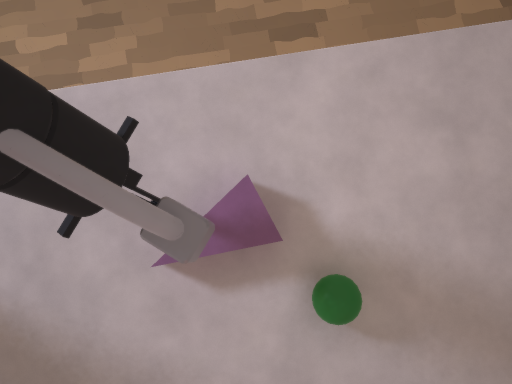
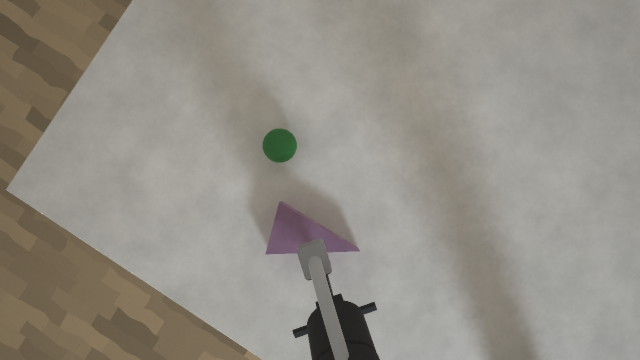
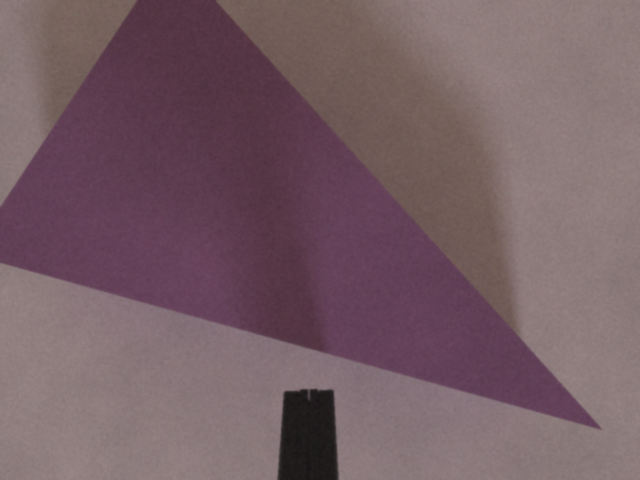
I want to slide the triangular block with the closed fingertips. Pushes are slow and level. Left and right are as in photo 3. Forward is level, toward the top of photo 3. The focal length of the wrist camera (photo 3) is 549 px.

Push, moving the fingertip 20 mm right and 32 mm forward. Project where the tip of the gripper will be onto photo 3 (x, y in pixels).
(406, 273)

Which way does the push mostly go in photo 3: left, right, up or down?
up

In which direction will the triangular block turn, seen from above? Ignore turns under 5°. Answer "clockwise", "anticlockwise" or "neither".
anticlockwise

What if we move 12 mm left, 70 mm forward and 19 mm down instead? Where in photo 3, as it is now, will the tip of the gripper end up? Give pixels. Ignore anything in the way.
(262, 118)

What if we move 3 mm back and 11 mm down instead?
(311, 434)

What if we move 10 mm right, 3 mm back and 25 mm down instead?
(352, 418)
